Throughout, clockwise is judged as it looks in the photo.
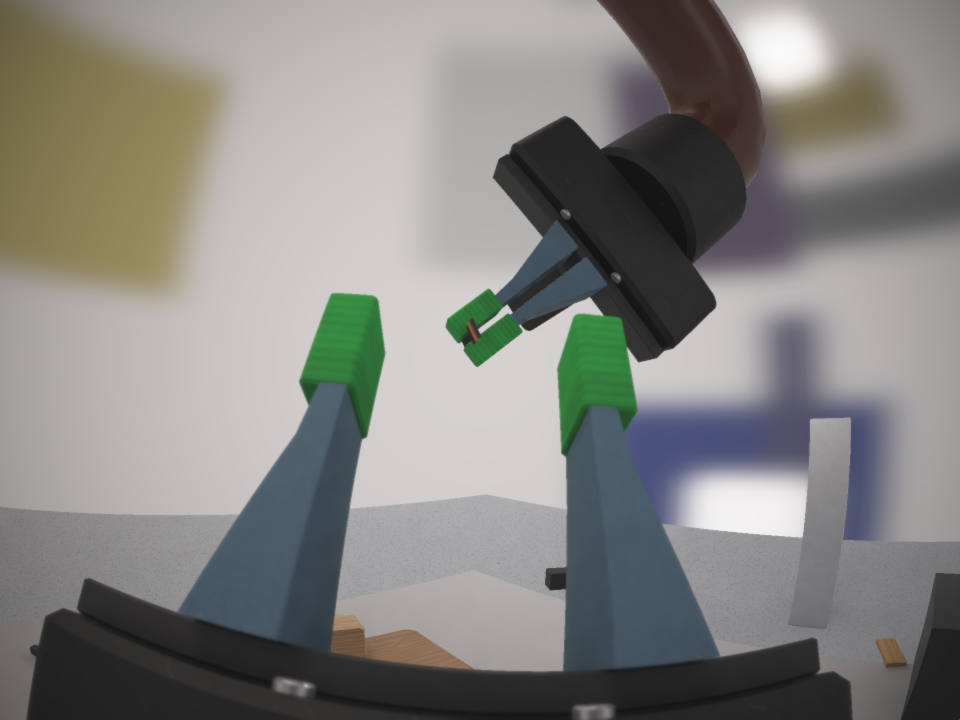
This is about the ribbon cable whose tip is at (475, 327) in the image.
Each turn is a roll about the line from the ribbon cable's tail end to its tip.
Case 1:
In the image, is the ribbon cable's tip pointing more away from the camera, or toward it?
toward

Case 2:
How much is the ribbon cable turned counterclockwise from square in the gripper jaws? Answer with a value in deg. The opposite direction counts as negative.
-13
